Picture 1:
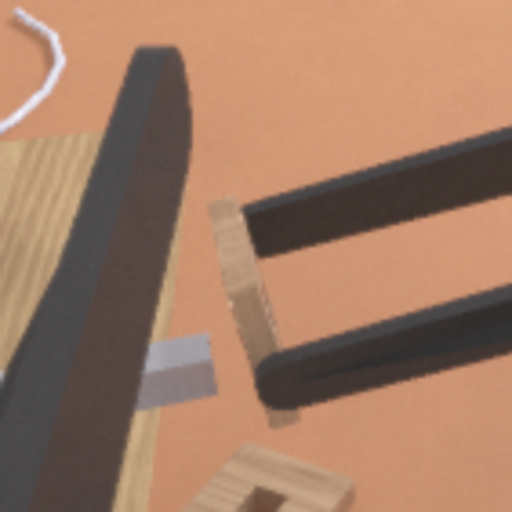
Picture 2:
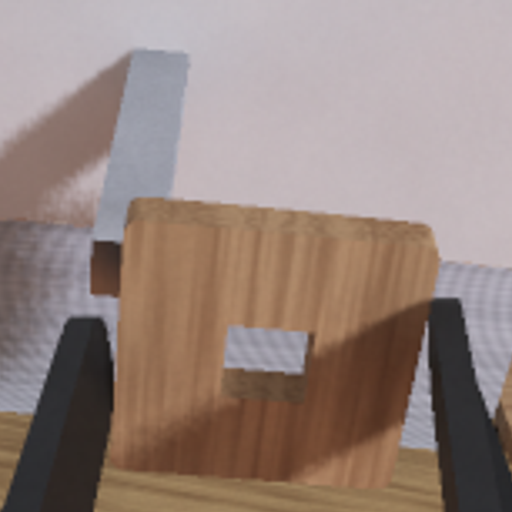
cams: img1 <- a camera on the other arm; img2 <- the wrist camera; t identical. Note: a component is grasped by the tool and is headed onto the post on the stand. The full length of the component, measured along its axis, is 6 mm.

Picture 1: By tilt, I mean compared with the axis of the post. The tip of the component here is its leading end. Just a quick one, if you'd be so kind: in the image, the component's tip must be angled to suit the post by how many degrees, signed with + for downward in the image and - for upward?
-6°
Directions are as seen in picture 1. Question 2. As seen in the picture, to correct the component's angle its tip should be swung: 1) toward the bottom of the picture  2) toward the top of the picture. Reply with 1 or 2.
2
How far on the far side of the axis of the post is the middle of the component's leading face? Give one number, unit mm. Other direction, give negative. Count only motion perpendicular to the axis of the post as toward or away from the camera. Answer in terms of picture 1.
14.9
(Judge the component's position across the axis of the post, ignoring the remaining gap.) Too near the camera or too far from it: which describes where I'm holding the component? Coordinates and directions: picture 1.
Too far from it.
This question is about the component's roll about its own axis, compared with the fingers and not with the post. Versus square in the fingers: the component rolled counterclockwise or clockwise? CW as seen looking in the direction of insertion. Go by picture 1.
Clockwise
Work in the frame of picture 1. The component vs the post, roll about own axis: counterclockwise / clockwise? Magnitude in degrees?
0°
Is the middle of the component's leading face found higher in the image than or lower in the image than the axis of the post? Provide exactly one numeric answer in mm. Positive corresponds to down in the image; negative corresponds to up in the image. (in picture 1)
-7.8
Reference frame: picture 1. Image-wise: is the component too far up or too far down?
Too far up
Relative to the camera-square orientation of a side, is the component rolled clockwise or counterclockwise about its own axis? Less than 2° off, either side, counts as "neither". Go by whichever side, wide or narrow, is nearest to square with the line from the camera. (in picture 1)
Counterclockwise
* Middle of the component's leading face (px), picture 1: [238, 314]
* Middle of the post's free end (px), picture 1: [213, 363]
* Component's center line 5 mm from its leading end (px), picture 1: [264, 306]
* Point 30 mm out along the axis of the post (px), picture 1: [378, 330]
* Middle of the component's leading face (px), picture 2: [266, 336]
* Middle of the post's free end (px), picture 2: [125, 270]
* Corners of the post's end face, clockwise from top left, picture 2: [91, 239], [162, 246], [158, 301], [90, 295]
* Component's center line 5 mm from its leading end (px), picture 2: [266, 361]
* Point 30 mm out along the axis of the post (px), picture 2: [95, 460]
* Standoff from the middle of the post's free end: 6.0 mm
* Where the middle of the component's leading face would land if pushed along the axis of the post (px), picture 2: [266, 303]
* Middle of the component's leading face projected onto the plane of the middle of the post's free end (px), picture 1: [207, 320]
